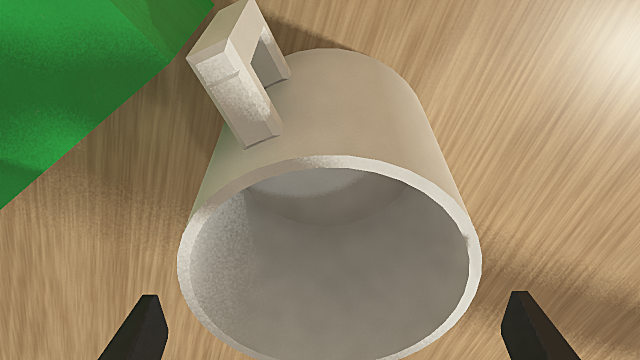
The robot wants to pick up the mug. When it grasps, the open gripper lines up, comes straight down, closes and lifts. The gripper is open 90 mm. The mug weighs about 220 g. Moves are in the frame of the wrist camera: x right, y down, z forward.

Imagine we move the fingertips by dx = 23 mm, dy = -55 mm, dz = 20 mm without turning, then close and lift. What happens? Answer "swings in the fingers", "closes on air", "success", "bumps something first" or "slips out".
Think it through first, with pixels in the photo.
Open fingertips: (260, 116) and (553, 112)
Their height above the table: 44 mm
Way in: a finger hits the mug at (247, 187).
Answer: bumps something first

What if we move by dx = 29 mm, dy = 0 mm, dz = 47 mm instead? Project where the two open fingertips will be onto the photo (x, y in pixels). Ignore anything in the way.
(285, 275) and (531, 272)

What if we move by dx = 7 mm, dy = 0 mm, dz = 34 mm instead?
(217, 283) and (484, 280)

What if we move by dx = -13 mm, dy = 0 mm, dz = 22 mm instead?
(144, 292) and (434, 289)

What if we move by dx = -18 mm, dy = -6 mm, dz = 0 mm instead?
(94, 289) and (437, 285)

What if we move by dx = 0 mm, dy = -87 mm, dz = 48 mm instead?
(208, 39) and (452, 36)

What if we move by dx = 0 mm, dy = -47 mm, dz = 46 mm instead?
(206, 146) and (454, 143)
